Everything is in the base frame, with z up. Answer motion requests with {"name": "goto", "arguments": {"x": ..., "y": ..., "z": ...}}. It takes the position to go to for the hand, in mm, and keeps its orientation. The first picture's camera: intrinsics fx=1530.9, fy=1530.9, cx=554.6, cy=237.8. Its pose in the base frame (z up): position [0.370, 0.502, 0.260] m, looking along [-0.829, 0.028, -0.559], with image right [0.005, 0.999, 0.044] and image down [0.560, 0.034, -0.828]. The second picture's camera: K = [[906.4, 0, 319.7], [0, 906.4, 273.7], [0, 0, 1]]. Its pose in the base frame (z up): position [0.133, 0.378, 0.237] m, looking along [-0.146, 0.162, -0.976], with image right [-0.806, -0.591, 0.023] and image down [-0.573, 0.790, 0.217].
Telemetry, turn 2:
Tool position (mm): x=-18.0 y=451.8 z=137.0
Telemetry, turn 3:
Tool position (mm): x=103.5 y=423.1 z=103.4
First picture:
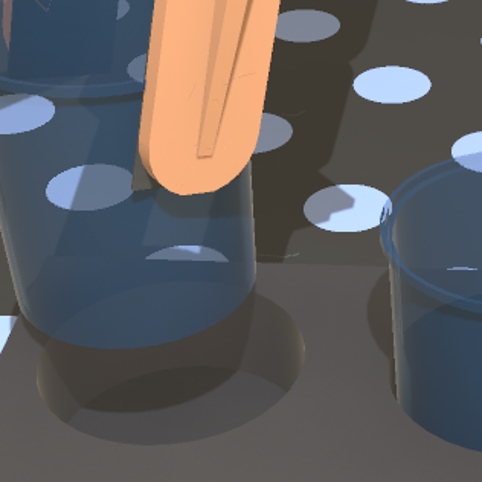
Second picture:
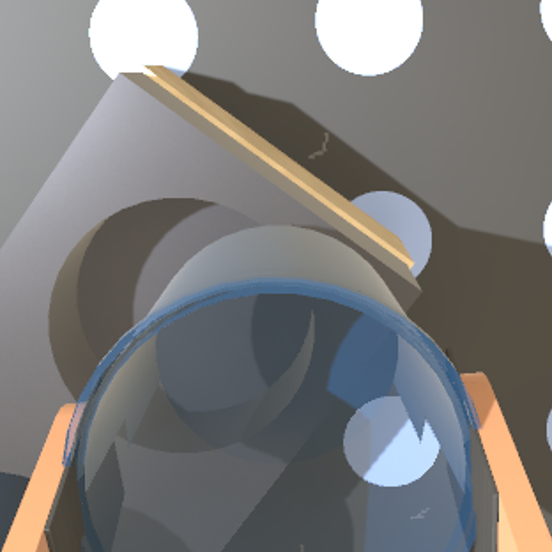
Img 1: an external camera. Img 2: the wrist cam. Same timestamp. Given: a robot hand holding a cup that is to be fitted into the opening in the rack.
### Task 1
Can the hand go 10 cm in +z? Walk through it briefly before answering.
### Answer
Now at x=103.5 y=423.1 z=103.4
Move by x=0.0 y=0.0 z=100.0
x: 103.5 + 0.0 = 103.5
y: 423.1 + 0.0 = 423.1
z: 103.4 + 100.0 = 203.4
Answer: {"name": "goto", "arguments": {"x": 103.5, "y": 423.1, "z": 203.4}}

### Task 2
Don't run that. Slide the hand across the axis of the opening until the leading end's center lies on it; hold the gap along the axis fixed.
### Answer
{"name": "goto", "arguments": {"x": 120.5, "y": 433.0, "z": 103.4}}

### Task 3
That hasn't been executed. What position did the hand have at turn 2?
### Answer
x=-18.0 y=451.8 z=137.0
